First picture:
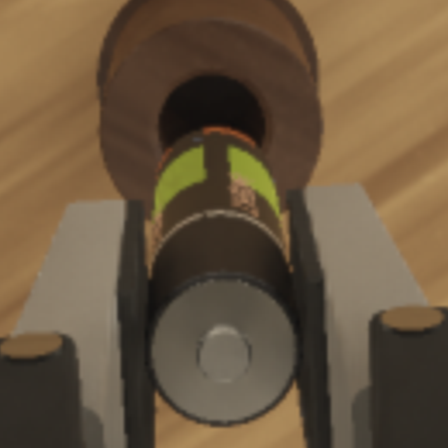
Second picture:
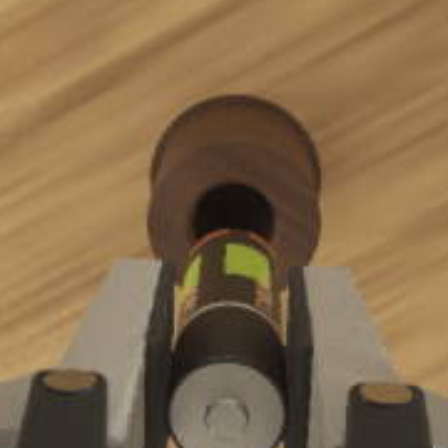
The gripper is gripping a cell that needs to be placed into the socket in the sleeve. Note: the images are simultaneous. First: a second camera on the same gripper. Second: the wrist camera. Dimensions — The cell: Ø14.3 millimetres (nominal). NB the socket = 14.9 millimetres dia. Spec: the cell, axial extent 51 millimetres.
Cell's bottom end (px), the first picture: (214, 185)
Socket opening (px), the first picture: (211, 129)
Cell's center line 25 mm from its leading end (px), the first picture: (218, 255)
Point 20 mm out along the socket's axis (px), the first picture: (214, 171)
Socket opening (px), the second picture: (233, 225)
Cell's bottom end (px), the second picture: (232, 272)
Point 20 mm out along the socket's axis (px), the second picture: (232, 260)
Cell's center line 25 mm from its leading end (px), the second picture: (229, 332)
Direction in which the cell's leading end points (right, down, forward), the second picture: [0.03, -0.28, 0.96]
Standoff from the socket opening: 25.8 mm
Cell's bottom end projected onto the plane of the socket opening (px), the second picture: (234, 224)
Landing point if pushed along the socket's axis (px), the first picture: (211, 129)
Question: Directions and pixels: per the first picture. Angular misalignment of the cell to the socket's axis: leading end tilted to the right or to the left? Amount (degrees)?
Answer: 0 degrees
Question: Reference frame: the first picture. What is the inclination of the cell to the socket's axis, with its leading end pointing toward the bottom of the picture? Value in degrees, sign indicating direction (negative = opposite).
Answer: 0
